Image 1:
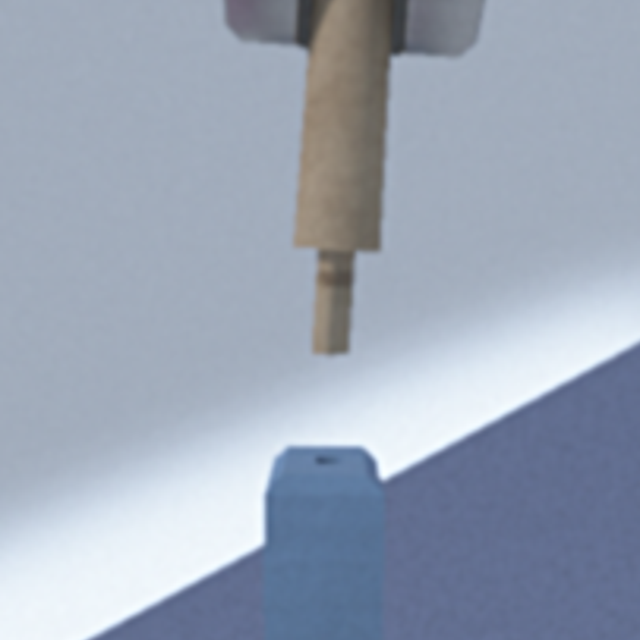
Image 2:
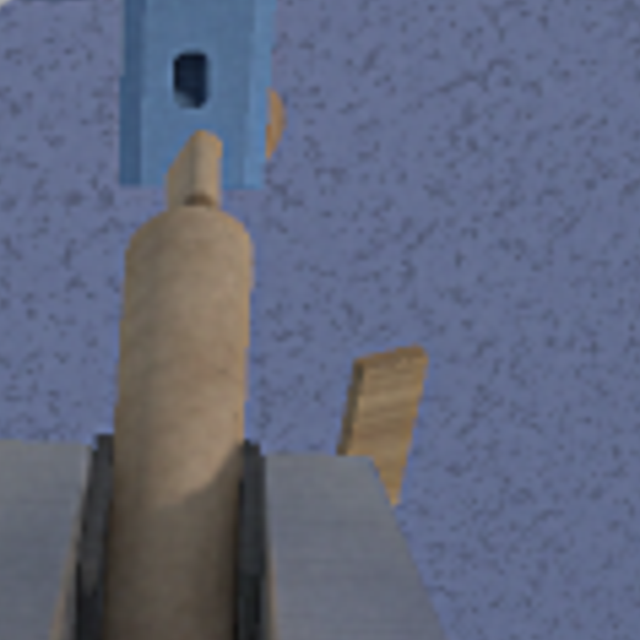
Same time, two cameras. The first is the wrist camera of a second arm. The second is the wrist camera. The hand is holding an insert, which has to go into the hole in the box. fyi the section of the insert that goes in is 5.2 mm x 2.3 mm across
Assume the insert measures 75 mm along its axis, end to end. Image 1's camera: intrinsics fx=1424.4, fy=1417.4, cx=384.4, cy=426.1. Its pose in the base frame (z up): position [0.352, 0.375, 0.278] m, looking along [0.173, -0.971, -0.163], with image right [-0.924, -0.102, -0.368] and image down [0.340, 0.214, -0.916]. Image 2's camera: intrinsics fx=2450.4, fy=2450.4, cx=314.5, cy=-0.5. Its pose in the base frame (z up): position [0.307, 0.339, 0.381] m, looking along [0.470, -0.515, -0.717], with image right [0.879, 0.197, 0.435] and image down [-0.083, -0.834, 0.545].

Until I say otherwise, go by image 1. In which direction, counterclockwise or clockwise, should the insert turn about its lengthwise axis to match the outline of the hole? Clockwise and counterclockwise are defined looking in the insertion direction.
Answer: Counterclockwise
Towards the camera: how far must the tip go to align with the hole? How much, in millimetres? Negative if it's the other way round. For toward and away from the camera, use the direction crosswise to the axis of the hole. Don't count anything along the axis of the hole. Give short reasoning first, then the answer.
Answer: Image 1: tip at (330, 353), hole at (329, 459)
Image 2: tip at (194, 157), hole at (191, 80)
Let g be the gap along the axis, d the offset away from image 1's camera, and s the offset to the right in image 1
s ≈ 0.1 mm
In image 1 it looks 10.2 mm out along the axis: 0.99 g + 0.15 d = 10.2
In image 2 it looks 5.2 mm out along the axis: 0.64 g + 0.77 d - 0.05 s = 5.2
Solving: g = 10.6 mm, d = -2.1 mm
Answer: -2.1
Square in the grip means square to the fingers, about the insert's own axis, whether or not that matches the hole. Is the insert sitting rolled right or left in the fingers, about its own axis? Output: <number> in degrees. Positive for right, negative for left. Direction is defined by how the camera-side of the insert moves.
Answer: -24
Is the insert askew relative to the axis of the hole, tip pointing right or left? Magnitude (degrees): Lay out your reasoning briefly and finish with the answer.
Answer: Tip at (330, 353)
30 mm back along its center line: (351, 33)
If it were straight, that would be at (331, 32)
The difference has a component of 19.6 px right
At about 10.78 px/mm, that's 19.6 / 10.78 = 1.8 mm
Its tail end leans asin(1.8 / 30) = 3° that way, so its tip points left
Answer: 3° left
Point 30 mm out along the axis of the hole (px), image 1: (330, 149)
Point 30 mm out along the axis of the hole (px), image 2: (201, 386)
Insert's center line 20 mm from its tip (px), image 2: (182, 370)
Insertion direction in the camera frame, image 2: [-0.06, -0.61, 0.79]
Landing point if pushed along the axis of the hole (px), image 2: (190, 59)
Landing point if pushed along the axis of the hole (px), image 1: (330, 462)
